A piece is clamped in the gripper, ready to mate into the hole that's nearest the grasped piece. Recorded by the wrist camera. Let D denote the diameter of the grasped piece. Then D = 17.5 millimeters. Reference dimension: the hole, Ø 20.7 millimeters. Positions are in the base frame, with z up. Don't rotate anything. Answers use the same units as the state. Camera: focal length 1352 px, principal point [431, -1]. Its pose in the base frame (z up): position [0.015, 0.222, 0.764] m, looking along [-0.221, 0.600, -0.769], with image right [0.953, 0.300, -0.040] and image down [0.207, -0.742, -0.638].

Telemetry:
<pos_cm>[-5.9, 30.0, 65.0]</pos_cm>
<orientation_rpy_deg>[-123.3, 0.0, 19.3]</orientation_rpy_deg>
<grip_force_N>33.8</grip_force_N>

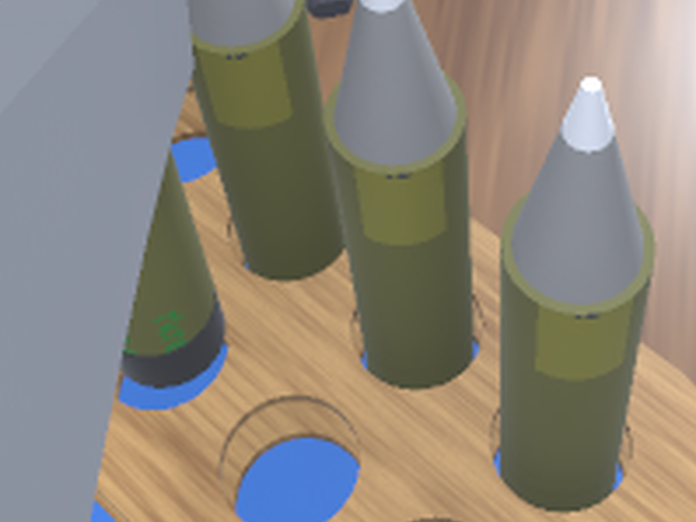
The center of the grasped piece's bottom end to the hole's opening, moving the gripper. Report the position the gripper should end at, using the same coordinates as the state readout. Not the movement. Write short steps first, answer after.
Now at [-5.9, 30.0, 65.0]
Move by [-0.2, -0.1, -0.3]
x: -5.9 - 0.2 = -6.1
y: 30.0 - 0.1 = 29.9
z: 65.0 - 0.3 = 64.7
Final answer: [-6.1, 29.9, 64.7]
